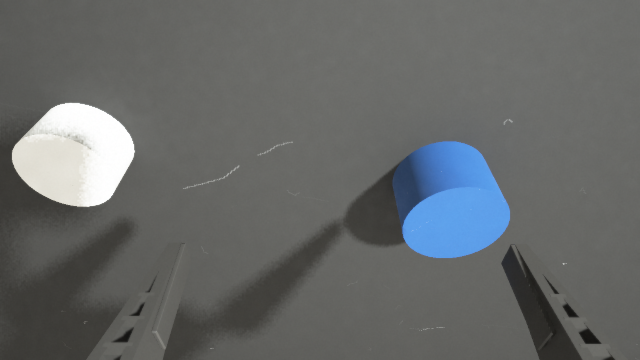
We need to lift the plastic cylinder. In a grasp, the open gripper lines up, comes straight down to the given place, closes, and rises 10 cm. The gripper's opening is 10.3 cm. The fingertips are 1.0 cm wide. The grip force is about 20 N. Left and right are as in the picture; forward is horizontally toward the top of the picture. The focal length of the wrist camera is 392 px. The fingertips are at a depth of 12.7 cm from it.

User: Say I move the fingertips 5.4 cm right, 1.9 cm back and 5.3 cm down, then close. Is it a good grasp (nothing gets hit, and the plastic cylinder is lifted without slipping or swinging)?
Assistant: Yes.
